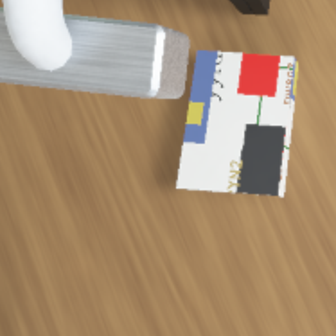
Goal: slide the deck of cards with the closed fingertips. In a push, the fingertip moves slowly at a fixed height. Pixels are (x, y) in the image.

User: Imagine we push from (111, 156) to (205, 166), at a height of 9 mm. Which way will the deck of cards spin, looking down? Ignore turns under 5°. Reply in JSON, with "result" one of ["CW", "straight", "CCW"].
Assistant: {"result": "CCW"}
